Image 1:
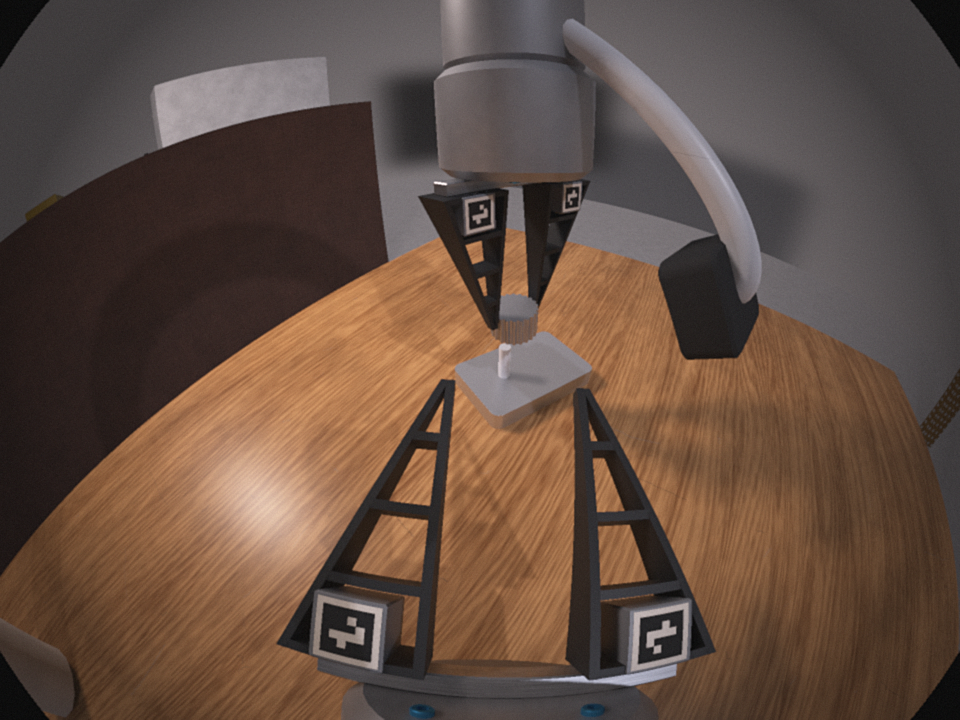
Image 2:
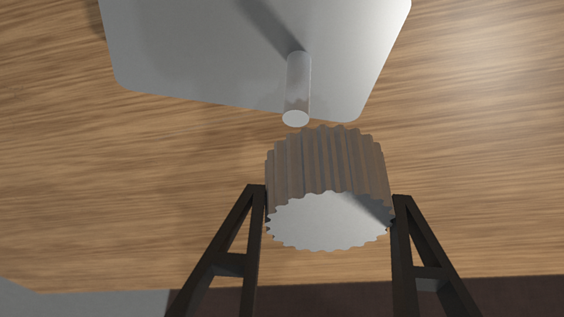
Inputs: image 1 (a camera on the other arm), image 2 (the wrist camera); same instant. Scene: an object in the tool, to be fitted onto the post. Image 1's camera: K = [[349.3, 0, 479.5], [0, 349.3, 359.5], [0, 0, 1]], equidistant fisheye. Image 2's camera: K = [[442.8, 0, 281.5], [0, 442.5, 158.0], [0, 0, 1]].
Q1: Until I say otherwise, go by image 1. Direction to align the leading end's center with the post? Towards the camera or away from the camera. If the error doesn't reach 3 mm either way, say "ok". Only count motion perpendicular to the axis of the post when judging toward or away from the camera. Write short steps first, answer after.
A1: Image 1: leading end at [513, 329], post at [505, 346]
Image 2: leading end at [323, 162], post at [295, 118]
Let g be the gap along the axis, d the offset away from image 1's camera, and s the offset to the right in image 1
s ≈ 5.0 mm
In image 1 it looks 10.7 mm out along the axis: 0.8 g + 0.61 d - 0.01 s = 10.7
In image 2 it looks 7.3 mm across the axis (right is positive): -0.71 d - 0.7 s = 7.3
Solving: g = 25.0 mm, d = -15.2 mm
=> Away
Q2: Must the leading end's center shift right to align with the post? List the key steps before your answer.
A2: Leading end at [513, 329], post at [505, 346]
Gap along the axis ≈ 25.2 mm
Pushed straight on, it lands at [511, 361]
Its miss has a component of 7.5 px right
Scale that way ≈ 1.49 px/mm
Offset = 7.5 / 1.49 = 5.0 mm
=> No
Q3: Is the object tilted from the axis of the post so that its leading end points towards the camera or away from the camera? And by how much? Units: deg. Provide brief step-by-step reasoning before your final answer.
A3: Leading end at [513, 329]
10 mm back along its center line: [513, 316]
If it were straight, that would be at [514, 315]
The difference has a component of 0.7 px towards the camera
At about 0.9 px/mm, that's 0.7 / 0.9 = 0.8 mm
Its back end leans asin(0.8 / 10) = 5° that way, so its leading end points away from the camera
=> 5 degrees away
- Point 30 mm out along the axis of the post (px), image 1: [506, 309]
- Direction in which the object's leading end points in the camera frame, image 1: [0.06, 0.72, 0.69]
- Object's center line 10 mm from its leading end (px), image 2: [326, 197]
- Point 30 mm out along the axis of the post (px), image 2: [290, 206]
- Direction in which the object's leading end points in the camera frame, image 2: [-0.02, -0.81, 0.59]
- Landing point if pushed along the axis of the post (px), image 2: [324, 86]
